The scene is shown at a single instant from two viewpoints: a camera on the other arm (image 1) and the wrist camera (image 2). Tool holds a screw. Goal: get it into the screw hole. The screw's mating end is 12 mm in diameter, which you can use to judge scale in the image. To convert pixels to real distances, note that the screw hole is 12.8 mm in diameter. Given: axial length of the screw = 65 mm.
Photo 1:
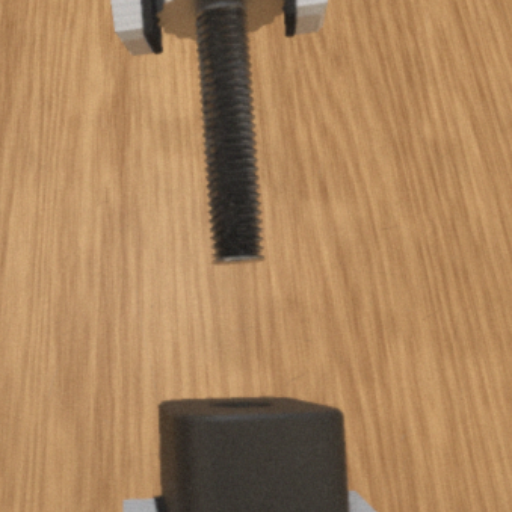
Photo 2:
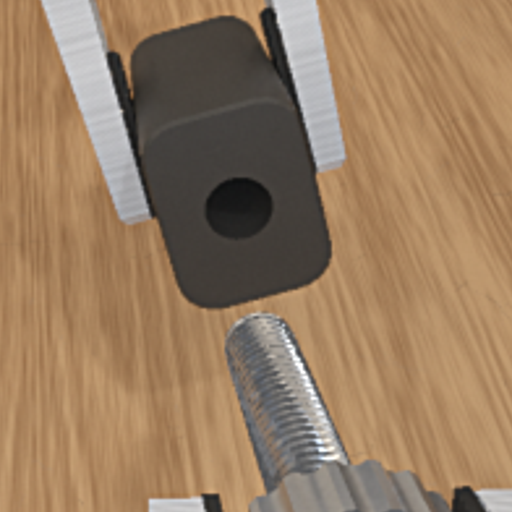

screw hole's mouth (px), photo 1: (241, 404)
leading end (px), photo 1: (238, 262)
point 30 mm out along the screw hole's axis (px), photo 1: (234, 254)
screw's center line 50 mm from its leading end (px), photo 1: (222, 38)
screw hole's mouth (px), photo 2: (238, 208)
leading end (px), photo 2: (258, 343)
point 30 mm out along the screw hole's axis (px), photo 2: (263, 287)
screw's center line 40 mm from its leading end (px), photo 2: (311, 486)
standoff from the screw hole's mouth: 29.7 mm
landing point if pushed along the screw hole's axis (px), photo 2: (235, 259)
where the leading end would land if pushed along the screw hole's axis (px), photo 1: (244, 400)
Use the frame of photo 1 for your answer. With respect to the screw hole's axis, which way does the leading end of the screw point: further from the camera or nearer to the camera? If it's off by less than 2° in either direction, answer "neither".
further
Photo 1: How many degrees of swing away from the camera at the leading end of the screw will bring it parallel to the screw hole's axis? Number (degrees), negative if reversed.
-4
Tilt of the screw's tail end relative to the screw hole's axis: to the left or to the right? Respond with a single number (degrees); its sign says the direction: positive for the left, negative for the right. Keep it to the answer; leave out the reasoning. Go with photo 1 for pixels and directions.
2
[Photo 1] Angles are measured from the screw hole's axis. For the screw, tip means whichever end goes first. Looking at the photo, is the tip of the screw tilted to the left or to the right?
To the right.
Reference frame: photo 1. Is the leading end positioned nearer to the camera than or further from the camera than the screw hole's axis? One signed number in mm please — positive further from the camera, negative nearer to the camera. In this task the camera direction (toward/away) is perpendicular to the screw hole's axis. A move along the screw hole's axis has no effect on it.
10.5
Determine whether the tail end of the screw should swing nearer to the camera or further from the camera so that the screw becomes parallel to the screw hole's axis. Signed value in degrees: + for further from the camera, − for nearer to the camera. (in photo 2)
4
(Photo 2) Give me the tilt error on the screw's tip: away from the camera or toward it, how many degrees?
Away from the camera, 4°
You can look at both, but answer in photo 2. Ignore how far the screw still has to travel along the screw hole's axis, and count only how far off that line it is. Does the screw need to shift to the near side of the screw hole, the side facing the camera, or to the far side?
near
